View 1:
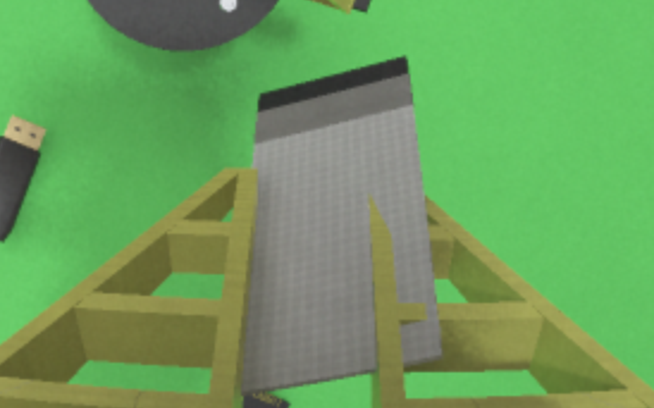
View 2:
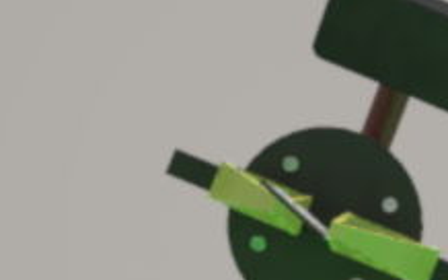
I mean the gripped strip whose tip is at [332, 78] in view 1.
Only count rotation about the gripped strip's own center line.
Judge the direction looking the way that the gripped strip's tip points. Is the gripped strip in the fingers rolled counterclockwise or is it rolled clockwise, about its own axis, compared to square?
counterclockwise

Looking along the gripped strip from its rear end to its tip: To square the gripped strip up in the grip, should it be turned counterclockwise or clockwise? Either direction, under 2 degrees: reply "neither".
clockwise

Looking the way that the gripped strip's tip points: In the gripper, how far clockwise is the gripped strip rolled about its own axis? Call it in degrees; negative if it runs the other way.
-19

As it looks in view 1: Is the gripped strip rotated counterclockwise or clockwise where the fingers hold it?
counterclockwise
